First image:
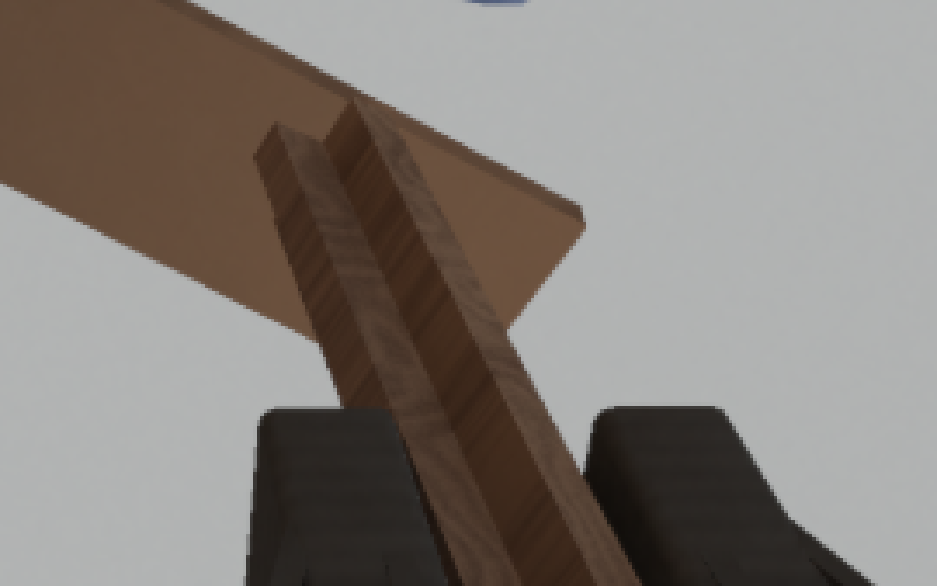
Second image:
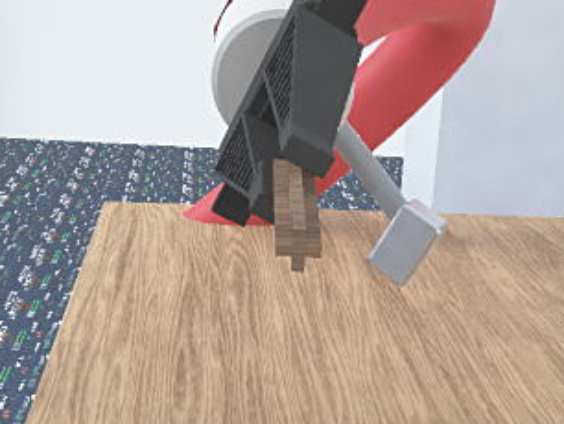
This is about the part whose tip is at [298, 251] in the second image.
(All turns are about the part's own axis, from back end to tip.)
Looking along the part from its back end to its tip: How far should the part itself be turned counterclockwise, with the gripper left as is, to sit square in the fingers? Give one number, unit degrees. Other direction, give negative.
+26
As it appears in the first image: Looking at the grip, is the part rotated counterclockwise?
no
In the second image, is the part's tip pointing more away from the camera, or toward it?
toward
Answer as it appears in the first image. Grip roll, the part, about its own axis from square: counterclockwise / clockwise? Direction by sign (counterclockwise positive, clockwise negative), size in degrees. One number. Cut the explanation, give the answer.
-26
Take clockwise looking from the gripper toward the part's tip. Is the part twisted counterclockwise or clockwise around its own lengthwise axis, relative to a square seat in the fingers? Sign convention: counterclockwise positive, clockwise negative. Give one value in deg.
-26
